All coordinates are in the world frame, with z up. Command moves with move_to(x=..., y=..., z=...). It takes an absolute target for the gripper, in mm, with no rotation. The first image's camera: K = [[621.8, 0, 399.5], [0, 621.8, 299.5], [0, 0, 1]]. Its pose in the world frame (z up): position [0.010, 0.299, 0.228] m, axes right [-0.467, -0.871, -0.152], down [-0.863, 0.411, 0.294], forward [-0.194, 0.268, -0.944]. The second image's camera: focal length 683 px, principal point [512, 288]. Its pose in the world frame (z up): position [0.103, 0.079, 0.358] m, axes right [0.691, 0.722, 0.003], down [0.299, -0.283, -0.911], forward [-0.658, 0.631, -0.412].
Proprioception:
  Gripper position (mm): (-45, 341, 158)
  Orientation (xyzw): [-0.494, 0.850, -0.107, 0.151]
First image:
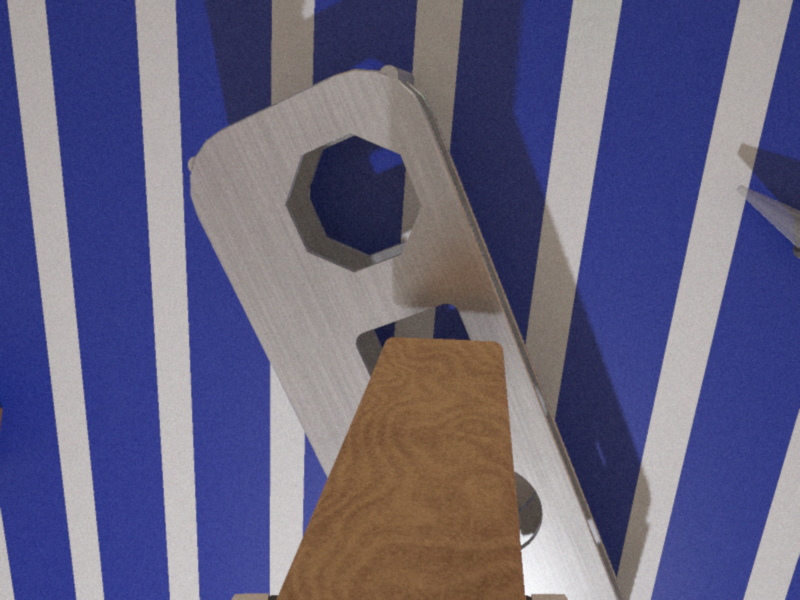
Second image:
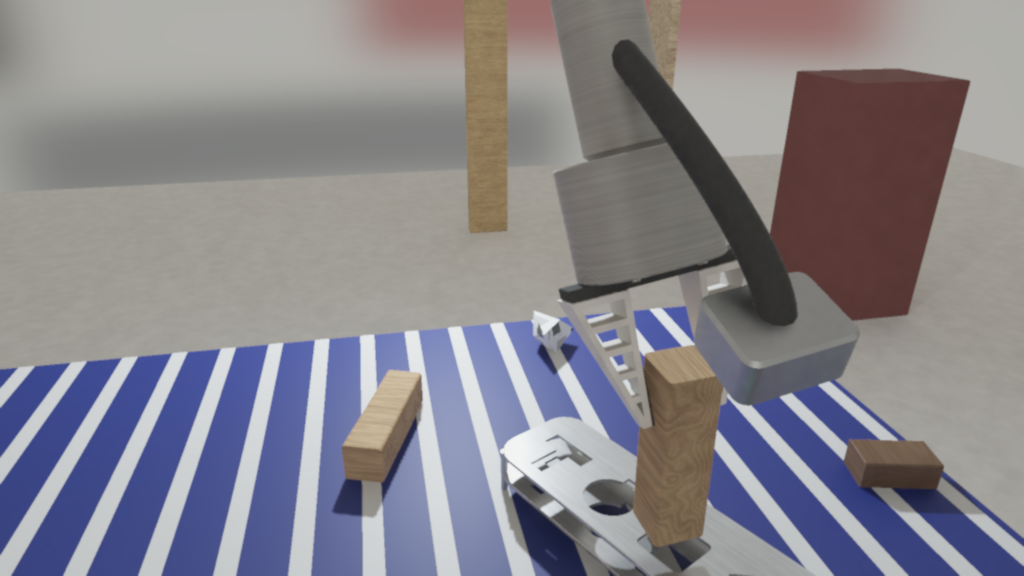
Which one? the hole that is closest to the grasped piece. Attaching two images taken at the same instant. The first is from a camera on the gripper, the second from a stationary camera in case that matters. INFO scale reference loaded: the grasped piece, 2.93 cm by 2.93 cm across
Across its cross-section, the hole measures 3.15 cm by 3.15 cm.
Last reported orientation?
[-0.494, 0.850, -0.107, 0.151]
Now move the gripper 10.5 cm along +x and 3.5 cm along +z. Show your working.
Now at (-45, 341, 158)
Move by (105, 0, 35)
x: -45 + 105 = 60
y: 341 + 0 = 341
z: 158 + 35 = 193
=> move_to(x=60, y=341, z=193)
